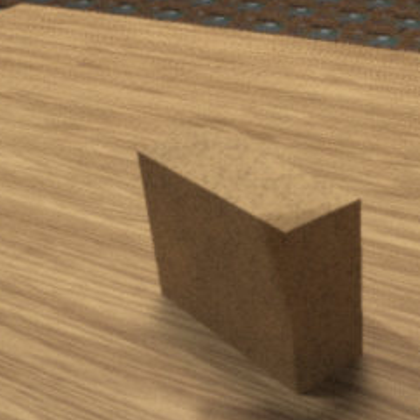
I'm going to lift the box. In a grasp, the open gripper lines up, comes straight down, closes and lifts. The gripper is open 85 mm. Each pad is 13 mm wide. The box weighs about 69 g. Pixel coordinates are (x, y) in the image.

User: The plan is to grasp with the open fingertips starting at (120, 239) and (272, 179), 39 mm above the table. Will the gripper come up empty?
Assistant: No
